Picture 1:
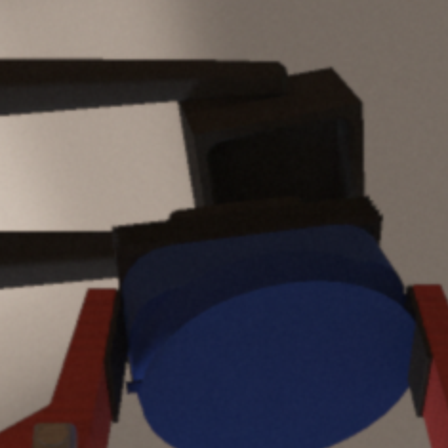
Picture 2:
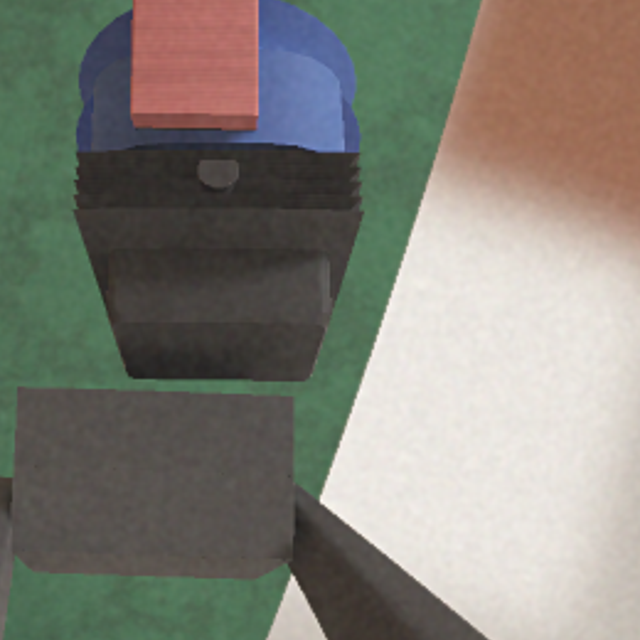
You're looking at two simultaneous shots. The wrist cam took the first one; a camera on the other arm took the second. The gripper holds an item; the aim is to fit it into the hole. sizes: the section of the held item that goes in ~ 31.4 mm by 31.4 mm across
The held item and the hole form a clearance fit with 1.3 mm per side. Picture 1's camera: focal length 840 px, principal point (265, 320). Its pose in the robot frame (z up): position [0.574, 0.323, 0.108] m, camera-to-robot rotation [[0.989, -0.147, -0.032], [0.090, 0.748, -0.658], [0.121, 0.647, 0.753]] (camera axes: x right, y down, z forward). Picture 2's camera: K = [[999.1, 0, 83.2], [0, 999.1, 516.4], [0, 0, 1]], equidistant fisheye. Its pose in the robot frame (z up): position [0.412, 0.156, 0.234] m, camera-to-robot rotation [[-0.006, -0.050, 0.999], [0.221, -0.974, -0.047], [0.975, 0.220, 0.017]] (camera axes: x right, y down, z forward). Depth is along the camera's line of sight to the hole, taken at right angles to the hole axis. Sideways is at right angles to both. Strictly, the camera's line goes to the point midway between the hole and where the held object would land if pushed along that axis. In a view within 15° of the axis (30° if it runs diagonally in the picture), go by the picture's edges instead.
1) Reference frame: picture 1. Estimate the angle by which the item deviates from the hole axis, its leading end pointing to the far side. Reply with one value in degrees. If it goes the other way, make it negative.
0
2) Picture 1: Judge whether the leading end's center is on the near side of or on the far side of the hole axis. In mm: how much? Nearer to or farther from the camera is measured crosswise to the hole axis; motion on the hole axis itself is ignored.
far side, 5 mm
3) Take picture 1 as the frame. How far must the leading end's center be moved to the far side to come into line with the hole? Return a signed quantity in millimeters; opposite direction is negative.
-5
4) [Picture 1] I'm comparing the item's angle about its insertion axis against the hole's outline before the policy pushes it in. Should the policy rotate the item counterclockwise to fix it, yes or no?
Yes.
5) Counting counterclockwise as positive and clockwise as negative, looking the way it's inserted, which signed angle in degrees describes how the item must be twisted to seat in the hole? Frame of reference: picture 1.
6°
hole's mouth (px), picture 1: (286, 195)
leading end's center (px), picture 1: (235, 257)
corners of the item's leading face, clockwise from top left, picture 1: (170, 210), (296, 195), (293, 299), (177, 315)
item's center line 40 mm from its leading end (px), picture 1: (277, 359)
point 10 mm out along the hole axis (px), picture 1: (297, 215)
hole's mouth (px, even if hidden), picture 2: (151, 422)
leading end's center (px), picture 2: (218, 354)
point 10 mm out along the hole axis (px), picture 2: (153, 364)
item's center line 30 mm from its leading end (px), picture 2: (218, 178)
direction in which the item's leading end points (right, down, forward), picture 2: [-0.04, 0.99, -0.13]
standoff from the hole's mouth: 7 mm
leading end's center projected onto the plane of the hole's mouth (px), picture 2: (218, 401)
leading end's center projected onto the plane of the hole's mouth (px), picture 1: (228, 241)
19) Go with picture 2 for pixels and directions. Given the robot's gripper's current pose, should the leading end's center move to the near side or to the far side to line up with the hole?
far side
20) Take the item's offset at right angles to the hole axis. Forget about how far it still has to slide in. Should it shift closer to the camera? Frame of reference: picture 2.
No
